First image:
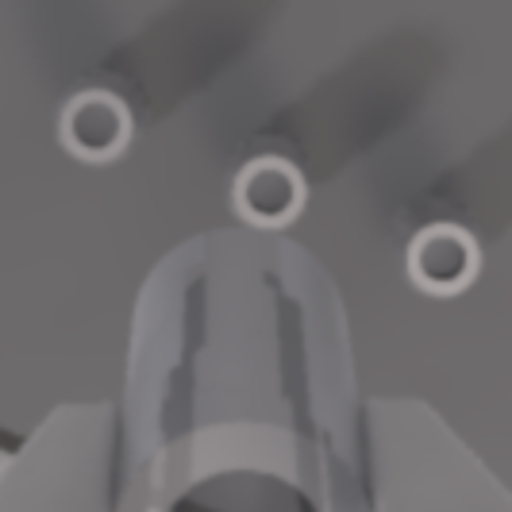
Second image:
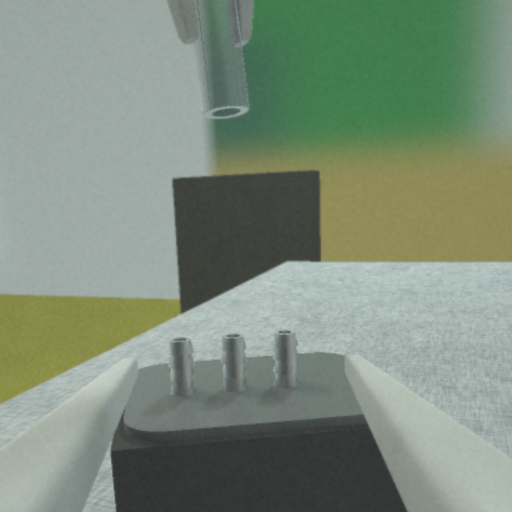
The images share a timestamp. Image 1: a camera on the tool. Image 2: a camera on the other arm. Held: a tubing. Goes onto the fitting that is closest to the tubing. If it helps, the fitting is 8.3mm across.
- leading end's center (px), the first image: x=239, y=328
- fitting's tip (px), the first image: x=269, y=192
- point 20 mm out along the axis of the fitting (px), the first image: x=269, y=218
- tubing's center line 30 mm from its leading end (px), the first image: x=242, y=493
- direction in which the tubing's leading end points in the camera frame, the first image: [0.03, -0.26, 0.97]
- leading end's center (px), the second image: x=226, y=112
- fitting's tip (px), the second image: x=232, y=335
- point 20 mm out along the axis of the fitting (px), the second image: x=230, y=273
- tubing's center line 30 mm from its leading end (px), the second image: x=212, y=7
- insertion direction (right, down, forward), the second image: [0.05, 0.98, 0.21]
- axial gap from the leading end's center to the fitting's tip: 67.4 mm
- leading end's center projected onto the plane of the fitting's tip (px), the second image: x=235, y=333
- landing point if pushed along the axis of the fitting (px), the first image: x=248, y=210
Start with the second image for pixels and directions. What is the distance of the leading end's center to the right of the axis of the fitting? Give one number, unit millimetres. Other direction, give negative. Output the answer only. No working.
0.9
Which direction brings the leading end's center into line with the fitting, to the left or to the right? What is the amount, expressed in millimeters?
left, 0.9 mm
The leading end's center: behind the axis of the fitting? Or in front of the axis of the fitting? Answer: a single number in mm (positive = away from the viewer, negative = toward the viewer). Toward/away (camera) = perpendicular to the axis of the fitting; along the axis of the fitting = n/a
2.3
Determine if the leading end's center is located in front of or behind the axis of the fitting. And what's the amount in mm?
behind, 2.3 mm
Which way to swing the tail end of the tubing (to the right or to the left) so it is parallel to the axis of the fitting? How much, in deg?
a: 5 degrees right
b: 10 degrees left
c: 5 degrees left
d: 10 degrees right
a
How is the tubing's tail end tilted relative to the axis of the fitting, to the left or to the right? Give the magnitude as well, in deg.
left, 5 degrees
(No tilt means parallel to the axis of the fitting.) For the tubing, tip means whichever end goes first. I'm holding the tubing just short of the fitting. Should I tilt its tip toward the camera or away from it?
Away from the camera.
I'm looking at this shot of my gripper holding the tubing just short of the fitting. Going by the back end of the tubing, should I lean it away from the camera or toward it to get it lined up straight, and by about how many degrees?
Toward the camera, 7°
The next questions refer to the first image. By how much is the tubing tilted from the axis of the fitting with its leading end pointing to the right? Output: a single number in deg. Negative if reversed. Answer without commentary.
-1
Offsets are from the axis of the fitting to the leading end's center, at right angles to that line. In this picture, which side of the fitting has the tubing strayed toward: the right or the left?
It has strayed toward the left.
